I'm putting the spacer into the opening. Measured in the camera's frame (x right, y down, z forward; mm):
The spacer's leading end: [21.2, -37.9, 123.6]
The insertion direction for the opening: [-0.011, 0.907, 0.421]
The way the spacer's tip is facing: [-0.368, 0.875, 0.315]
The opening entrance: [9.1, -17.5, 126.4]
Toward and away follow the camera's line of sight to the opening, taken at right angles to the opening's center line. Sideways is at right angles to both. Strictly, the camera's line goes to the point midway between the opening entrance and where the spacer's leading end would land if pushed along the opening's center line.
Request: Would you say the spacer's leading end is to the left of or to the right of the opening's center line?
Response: Right

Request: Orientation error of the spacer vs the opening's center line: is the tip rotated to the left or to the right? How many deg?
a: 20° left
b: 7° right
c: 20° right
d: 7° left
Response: a

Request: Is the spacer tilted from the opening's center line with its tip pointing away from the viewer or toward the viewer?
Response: Toward

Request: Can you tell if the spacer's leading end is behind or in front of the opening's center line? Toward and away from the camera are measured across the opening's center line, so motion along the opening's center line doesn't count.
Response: Behind
